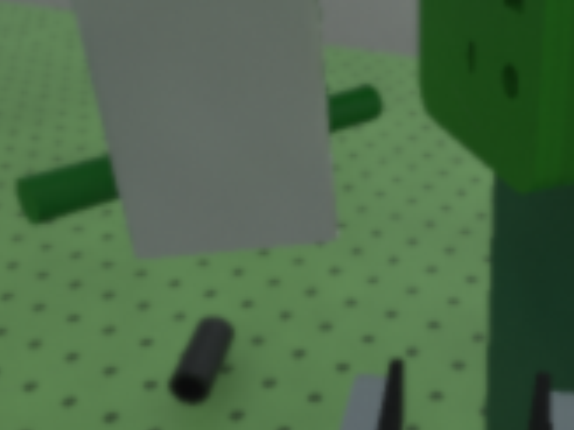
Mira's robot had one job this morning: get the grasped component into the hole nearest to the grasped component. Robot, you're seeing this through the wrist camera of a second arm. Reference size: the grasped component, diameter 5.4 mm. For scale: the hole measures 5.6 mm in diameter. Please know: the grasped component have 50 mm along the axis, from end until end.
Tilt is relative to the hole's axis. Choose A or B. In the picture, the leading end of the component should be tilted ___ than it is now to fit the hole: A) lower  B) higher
A
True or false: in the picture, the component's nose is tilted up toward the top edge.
True
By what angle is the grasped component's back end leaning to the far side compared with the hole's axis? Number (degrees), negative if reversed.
-23.3
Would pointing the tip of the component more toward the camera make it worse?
No
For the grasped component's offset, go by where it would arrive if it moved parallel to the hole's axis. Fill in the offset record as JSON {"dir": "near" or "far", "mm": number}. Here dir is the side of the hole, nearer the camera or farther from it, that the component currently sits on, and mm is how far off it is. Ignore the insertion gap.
{"dir": "near", "mm": 1.8}
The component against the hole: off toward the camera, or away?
toward the camera
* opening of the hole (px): [510, 81]
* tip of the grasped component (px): [370, 102]
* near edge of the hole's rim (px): [518, 80]
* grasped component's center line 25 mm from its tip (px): [226, 144]
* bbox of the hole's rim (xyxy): [502, 63, 518, 99]
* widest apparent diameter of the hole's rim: 36 px
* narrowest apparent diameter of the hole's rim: 16 px
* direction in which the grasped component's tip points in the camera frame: [0.69, -0.30, 0.66]
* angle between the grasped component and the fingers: 86.4°
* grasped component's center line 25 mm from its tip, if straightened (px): [197, 127]
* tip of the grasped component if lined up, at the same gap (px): [366, 102]
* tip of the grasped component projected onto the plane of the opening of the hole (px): [515, 81]
